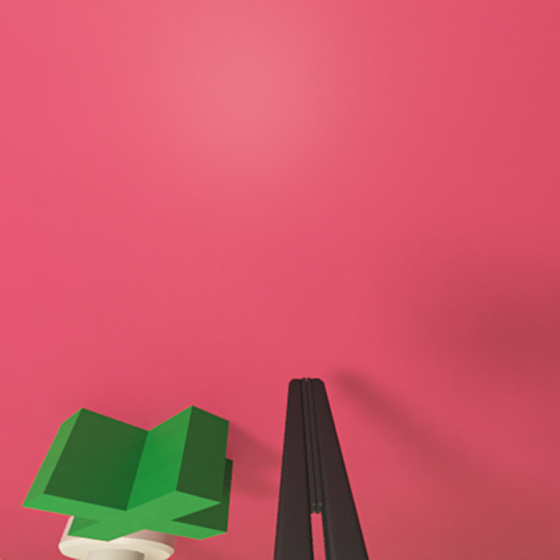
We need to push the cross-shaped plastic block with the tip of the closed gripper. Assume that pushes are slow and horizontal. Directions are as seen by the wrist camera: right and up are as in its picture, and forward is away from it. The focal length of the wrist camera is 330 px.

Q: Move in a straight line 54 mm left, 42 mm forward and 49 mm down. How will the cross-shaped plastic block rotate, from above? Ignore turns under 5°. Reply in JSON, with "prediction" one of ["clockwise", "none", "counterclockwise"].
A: {"prediction": "none"}
